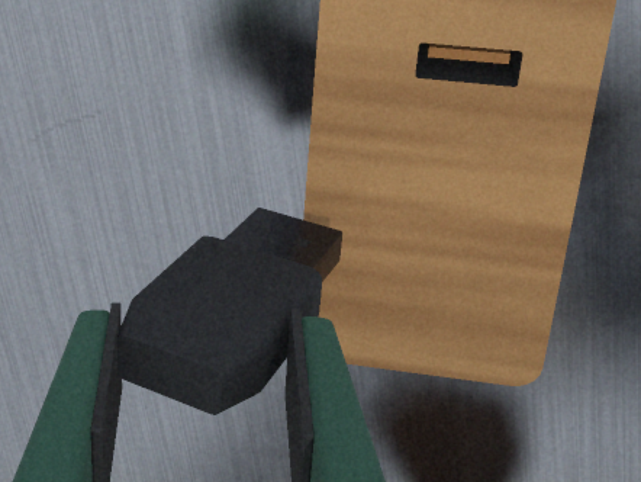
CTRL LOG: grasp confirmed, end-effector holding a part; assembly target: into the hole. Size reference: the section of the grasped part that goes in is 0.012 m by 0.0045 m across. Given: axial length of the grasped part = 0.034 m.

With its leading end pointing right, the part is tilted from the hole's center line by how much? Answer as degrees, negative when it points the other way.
18
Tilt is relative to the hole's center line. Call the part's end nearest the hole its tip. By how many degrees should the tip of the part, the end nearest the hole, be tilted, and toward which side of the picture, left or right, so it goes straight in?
18° to the left
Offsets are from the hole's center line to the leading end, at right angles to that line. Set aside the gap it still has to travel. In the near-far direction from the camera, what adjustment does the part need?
Move it nearer the camera.
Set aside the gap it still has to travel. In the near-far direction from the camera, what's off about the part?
It's too far from the camera.
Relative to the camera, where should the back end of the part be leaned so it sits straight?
Away from the camera
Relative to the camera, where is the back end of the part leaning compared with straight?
Toward the camera
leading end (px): (298, 233)
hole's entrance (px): (468, 64)
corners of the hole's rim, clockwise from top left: (419, 42), (523, 51), (517, 87), (414, 77)
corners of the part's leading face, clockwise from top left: (257, 205), (343, 230), (340, 261), (255, 236)
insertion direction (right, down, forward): [0.17, -0.39, 0.91]
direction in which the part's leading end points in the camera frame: [0.48, -0.27, 0.84]
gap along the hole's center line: 4 mm
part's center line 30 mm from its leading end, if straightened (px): (275, 392)
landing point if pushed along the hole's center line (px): (300, 218)
